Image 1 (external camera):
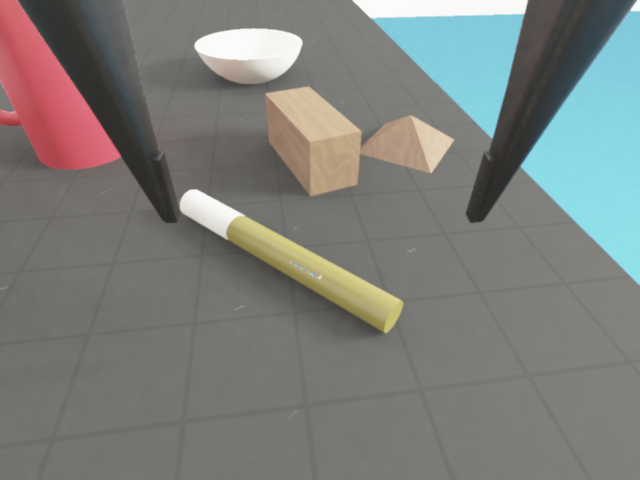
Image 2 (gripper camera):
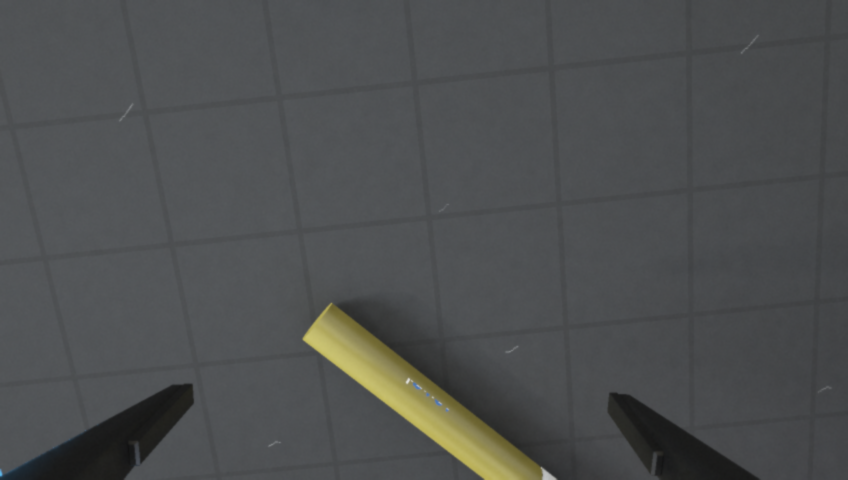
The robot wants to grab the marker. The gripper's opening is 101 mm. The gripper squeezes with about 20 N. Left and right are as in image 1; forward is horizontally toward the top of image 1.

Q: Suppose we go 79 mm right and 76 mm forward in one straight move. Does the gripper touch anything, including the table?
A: No.
